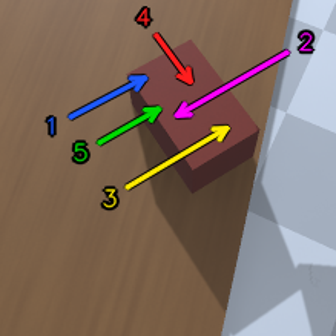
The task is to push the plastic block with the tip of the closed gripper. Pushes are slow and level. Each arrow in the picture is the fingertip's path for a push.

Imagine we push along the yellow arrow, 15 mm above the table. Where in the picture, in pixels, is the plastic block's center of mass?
(191, 116)

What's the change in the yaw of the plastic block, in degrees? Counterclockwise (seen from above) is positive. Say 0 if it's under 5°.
39
